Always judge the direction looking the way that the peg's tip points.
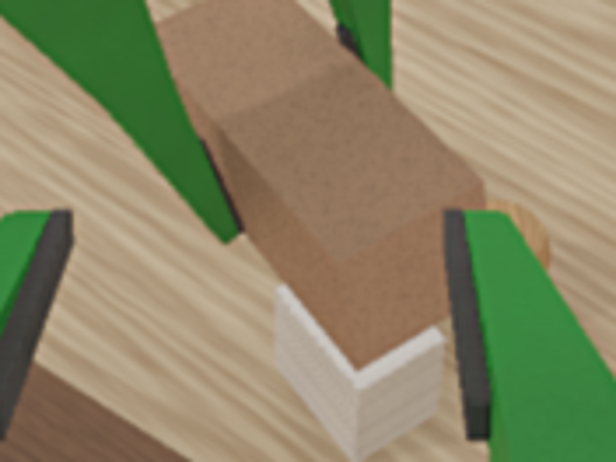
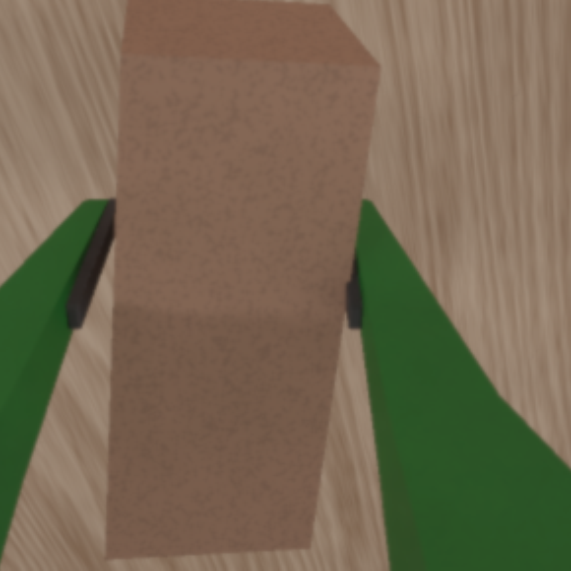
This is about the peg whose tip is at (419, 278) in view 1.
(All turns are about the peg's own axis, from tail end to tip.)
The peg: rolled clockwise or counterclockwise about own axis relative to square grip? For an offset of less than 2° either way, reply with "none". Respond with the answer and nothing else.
Counterclockwise

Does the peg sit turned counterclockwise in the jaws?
Yes

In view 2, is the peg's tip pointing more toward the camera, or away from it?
Away
